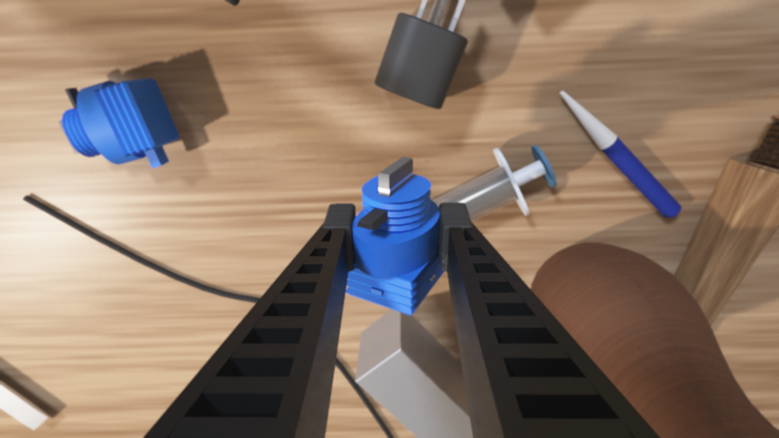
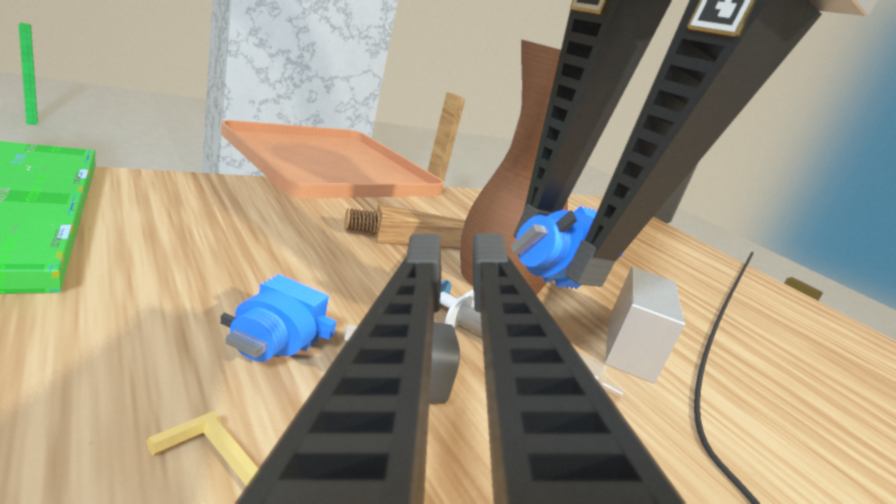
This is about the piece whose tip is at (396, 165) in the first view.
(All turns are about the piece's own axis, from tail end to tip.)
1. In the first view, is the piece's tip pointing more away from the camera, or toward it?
toward
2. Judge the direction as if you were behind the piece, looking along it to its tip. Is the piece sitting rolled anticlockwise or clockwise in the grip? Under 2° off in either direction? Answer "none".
anticlockwise
